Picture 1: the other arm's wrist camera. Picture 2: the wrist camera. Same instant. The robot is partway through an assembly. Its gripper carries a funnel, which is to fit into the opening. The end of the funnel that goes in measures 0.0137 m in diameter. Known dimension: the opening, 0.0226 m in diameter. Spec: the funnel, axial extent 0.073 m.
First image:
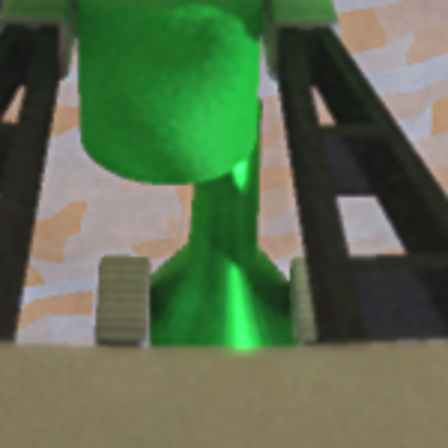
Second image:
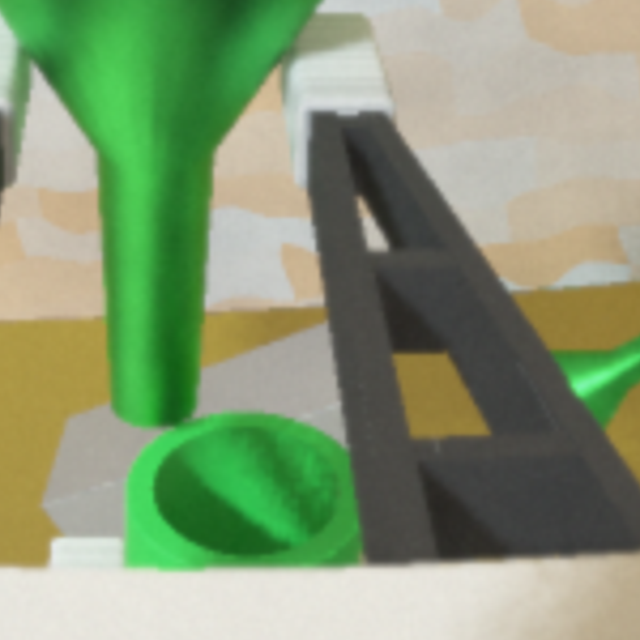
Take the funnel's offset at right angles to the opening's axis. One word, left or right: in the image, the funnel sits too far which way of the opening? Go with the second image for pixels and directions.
left

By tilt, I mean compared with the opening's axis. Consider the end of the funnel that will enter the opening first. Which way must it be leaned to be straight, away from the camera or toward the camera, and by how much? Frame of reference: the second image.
Away from the camera, 5°

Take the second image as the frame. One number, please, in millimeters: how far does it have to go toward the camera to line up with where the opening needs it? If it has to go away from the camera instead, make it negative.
+12.7 mm

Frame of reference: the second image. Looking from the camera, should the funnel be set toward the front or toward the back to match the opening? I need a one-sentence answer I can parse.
It should be set toward the front.
